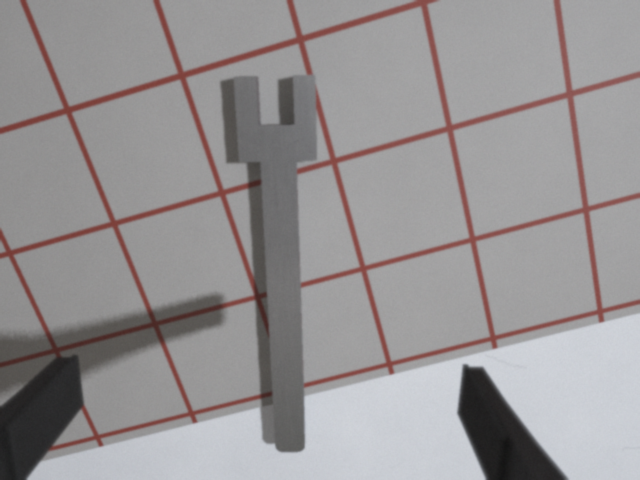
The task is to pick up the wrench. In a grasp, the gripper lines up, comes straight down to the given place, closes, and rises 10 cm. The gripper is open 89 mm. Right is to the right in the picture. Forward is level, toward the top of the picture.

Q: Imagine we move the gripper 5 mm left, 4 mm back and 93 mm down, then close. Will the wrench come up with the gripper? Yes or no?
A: Yes
